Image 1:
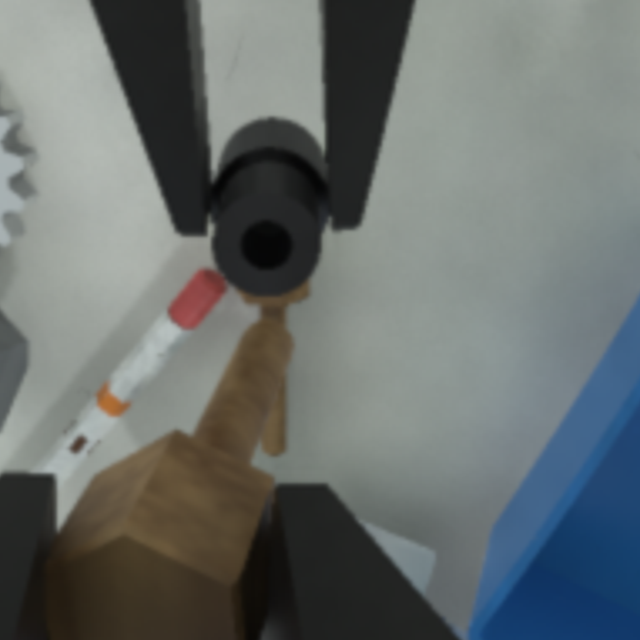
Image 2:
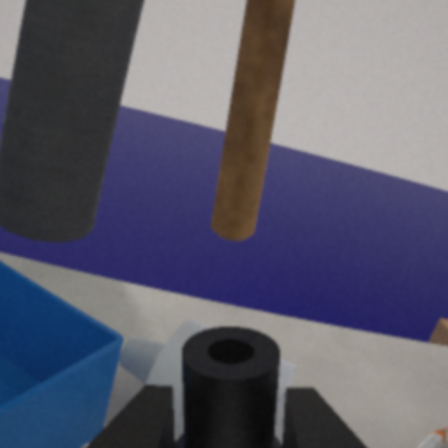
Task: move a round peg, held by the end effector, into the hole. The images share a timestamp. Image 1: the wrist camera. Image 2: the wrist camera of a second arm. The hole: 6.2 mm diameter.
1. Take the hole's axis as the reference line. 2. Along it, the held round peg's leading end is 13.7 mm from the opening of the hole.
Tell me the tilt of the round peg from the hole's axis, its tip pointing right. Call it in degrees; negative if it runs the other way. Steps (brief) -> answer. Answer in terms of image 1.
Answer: Tip at (268, 341)
50 mm back along its center line: (153, 598)
If it were straight, that would be at (250, 603)
The difference has a component of 97.6 px left
At about 14.29 px/mm, that's 97.6 / 14.29 = 6.8 mm
Its back end leans asin(6.8 / 50) = 8° that way, so its tip points right
Answer: 8

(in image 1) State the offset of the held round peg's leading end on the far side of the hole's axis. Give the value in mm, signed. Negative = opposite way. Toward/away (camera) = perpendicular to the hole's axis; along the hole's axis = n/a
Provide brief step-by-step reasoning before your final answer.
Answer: Image 1: tip at (268, 341), hole at (266, 245)
Image 2: tip at (231, 234), hole at (231, 351)
Let g be the gap along the axis, d the offset away from image 1's camera, and s the offset to the right in image 1
s ≈ 1.0 mm
In image 1 it looks 10.4 mm out along the axis: 0.29 g + 0.96 d - 0.01 s = 10.4
In image 2 it looks 15.2 mm out along the axis: 0.84 g + 0.54 d + 0.06 s = 15.2
Solving: g = 13.7 mm, d = 6.7 mm
Answer: 6.7

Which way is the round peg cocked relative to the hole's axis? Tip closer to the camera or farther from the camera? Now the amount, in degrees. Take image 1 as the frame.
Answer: Closer, 1 degree
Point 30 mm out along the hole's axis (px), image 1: (258, 339)
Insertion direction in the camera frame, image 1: [0.09, -0.23, 0.97]
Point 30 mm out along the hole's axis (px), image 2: (236, 123)
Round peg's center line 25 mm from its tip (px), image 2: (263, 44)
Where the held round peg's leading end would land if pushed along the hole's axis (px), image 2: (229, 325)
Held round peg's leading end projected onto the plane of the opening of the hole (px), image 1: (271, 299)

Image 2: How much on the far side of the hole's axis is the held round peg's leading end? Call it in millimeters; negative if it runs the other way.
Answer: 6.8
